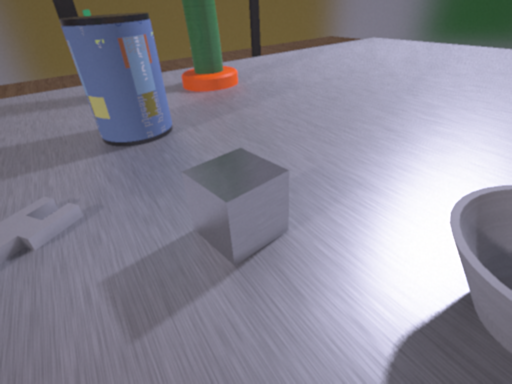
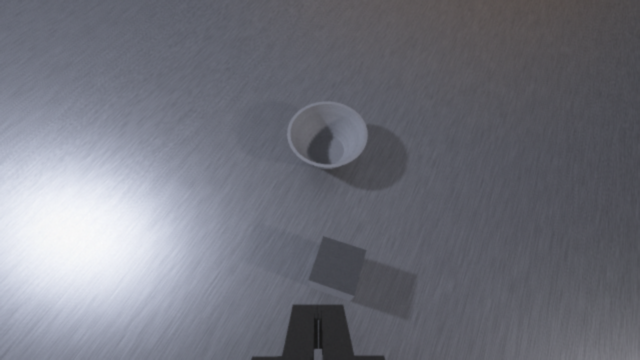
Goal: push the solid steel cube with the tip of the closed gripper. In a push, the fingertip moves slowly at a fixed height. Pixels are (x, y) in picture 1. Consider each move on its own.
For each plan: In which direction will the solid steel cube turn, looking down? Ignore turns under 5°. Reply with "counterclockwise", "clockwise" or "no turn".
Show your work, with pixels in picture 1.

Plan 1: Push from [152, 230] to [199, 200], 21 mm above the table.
Center of mass: [237, 202]
Looking along the push, its line passes 20 mm left of the center of mass.
Pushing on the left turns it clockwise.
Answer: clockwise

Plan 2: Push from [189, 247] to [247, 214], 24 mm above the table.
Center of mass: [237, 202]
Looking along the push, its line passes 17 mm right of the center of mass.
Pushing on the right turns it counterclockwise.
Answer: counterclockwise

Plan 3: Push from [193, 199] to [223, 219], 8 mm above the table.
Center of mass: [237, 202]
Looking along the push, its line passes 6 mm right of the center of mass.
Pushing on the right turns it counterclockwise.
Answer: counterclockwise

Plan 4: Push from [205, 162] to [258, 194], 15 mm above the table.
Center of mass: [237, 202]
Looking along the push, its line passes 19 mm left of the center of mass.
Pushing on the left turns it clockwise.
Answer: clockwise
